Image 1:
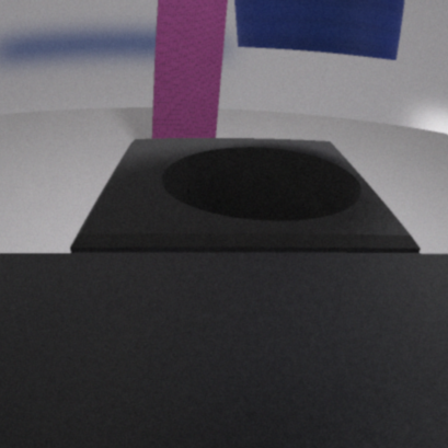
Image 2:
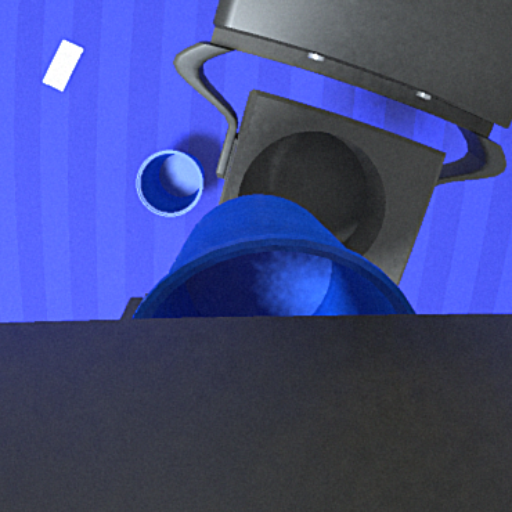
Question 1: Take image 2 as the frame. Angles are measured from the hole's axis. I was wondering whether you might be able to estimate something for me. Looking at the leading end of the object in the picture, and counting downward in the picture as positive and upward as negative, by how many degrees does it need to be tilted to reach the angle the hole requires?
+2°
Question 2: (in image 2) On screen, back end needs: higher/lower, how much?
Higher, 2°
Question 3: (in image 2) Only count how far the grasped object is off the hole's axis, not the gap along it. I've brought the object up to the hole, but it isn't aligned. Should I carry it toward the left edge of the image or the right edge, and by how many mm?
The right edge, 18.2 mm
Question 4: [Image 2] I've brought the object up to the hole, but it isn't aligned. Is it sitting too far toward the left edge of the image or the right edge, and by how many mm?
The left edge, 18.2 mm
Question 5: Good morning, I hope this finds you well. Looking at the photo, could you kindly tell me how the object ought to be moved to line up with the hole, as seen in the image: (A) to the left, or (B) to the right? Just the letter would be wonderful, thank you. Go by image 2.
B
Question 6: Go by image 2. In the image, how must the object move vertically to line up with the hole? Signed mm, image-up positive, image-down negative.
+11.3 mm
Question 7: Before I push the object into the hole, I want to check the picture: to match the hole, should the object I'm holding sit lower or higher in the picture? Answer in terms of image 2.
higher
